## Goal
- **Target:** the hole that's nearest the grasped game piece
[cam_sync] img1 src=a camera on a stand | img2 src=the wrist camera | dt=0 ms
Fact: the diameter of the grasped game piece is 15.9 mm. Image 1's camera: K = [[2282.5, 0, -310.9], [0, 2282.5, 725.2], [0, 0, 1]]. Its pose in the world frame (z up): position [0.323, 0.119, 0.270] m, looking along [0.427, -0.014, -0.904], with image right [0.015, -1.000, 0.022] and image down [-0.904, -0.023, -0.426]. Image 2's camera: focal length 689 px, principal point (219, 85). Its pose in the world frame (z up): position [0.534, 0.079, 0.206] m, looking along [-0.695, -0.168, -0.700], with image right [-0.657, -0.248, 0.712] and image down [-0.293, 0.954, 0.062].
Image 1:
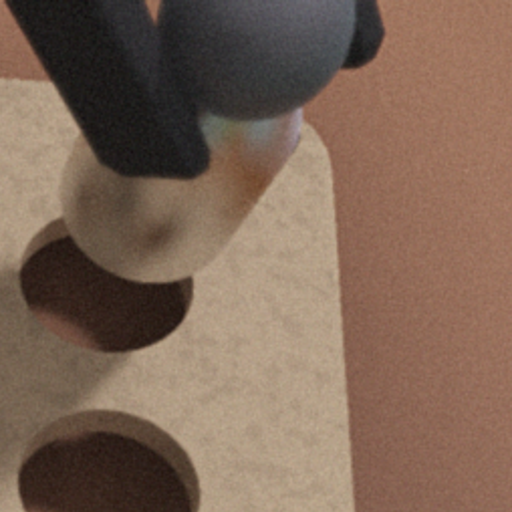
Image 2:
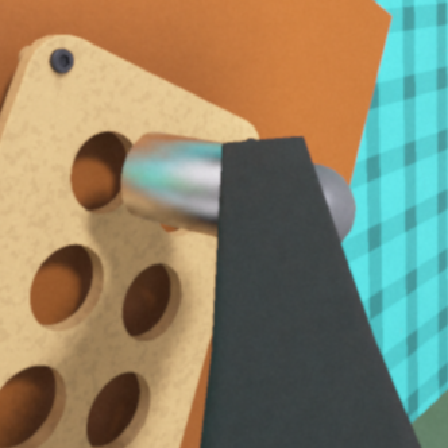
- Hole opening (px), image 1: (106, 279)
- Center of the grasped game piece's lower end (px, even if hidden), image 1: (148, 199)
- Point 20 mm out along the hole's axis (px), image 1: (151, 136)
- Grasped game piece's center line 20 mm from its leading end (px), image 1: (210, 95)
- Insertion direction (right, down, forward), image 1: [-0.02, 0.43, 0.90]
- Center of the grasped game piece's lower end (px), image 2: (146, 174)
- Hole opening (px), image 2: (106, 172)
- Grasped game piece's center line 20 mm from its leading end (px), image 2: (243, 194)
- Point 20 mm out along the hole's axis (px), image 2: (175, 189)
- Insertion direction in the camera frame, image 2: [-0.71, -0.06, 0.70]
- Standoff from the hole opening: 1.17 cm
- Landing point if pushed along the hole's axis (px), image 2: (107, 164)
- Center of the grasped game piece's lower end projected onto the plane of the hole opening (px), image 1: (122, 279)

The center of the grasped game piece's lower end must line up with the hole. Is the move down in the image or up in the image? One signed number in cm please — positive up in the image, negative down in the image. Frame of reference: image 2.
-0.14

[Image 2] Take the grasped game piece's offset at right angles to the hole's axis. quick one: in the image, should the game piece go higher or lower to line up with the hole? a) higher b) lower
b

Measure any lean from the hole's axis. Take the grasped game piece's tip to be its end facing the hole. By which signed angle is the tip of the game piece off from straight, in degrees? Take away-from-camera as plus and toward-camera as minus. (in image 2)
-15°

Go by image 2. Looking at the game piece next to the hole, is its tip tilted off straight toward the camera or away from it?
Its tip is tilted off toward the camera.

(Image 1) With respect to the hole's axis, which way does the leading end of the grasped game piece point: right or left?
Left

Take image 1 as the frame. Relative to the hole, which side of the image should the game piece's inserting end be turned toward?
Right

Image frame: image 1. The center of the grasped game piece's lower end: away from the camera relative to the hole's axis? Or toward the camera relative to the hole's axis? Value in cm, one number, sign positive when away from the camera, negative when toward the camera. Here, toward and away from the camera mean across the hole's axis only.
0.05
